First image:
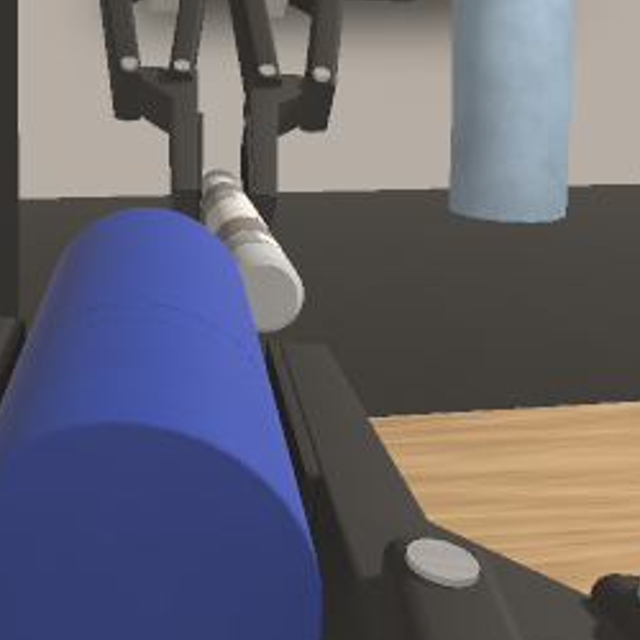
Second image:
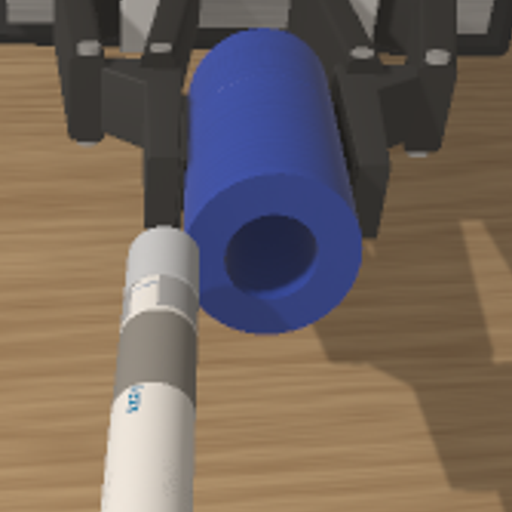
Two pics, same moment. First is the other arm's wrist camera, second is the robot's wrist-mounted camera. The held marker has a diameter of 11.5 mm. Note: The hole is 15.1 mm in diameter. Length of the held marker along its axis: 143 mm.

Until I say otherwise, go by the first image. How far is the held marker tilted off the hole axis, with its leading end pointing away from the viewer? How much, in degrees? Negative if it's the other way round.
-4.7
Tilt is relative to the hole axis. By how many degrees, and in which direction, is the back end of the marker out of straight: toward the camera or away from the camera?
4.7°, away from the camera
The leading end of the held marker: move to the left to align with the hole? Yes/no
Yes
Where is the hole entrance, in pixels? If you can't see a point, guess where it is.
x=146, y=302
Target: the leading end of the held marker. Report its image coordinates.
x=264, y=295
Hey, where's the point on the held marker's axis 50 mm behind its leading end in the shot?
x=238, y=236
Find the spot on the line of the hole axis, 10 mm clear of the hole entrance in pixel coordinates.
x=147, y=281
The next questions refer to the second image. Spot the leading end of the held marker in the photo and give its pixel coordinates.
x=164, y=255
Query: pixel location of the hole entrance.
x=271, y=258
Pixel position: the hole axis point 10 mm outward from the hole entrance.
x=274, y=289
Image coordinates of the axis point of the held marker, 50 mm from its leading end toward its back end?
x=149, y=467
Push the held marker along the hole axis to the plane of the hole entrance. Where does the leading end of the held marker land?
x=164, y=245
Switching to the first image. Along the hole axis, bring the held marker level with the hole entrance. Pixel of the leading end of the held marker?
x=267, y=303
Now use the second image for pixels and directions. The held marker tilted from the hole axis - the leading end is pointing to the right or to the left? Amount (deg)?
Right, 0.7°
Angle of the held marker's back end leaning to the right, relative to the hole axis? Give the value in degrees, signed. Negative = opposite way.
-0.7
